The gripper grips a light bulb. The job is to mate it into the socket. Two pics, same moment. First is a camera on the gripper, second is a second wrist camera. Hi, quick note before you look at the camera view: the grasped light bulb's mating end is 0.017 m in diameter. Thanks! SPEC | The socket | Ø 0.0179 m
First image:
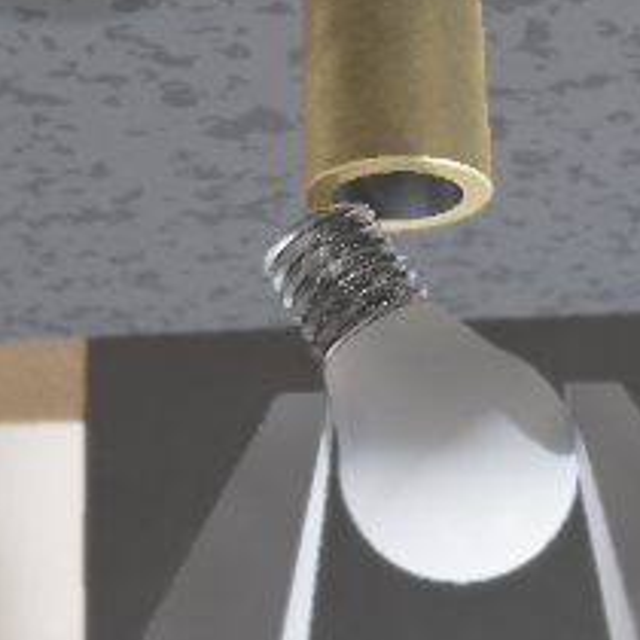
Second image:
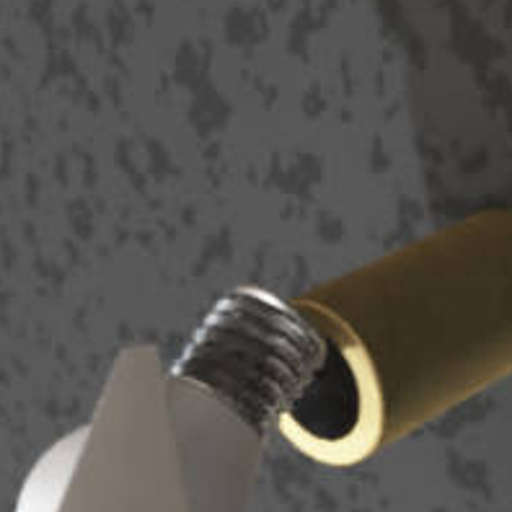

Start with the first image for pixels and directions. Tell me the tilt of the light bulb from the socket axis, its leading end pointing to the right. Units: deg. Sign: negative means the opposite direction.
-30
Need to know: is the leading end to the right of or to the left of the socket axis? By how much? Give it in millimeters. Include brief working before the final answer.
Leading end at (315, 237), socket at (397, 197)
Gap along the axis ≈ 5.0 mm
Pushed straight in, it lands at (315, 202)
Its miss has a component of 82.5 px to the left
Scale that way ≈ 7.41 px/mm
Offset = 82.5 / 7.41 = 11.1 mm
So: 11.1 mm left
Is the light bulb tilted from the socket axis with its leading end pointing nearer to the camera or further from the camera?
further
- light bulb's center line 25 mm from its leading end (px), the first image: (413, 390)
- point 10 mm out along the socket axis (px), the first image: (399, 267)
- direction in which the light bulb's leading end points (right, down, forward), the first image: [-0.53, -0.82, 0.22]
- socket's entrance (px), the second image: (314, 385)
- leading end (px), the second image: (277, 323)
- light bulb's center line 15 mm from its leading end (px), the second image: (218, 407)
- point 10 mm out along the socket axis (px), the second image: (264, 410)
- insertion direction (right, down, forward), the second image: [0.76, -0.39, 0.52]
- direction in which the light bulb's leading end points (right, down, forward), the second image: [0.56, -0.79, 0.26]
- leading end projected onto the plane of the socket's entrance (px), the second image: (302, 311)
